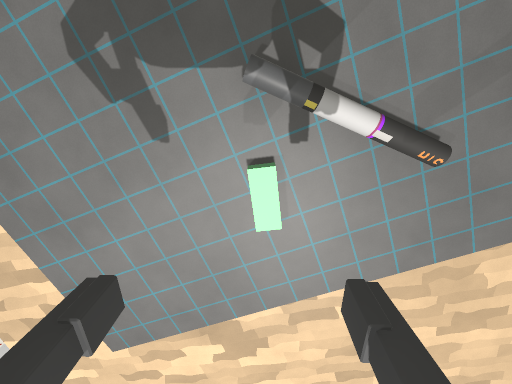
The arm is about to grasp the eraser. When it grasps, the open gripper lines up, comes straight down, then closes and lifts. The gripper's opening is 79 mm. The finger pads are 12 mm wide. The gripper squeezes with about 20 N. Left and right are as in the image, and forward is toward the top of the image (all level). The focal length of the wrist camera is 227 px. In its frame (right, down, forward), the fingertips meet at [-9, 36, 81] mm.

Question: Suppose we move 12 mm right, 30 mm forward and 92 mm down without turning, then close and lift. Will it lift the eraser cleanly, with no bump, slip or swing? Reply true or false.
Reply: false

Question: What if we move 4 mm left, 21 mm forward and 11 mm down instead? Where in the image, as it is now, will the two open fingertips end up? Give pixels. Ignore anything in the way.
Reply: [116, 225] and [330, 227]

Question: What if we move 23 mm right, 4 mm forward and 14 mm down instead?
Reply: [194, 259] and [388, 261]

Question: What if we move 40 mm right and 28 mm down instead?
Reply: [238, 247] and [408, 249]
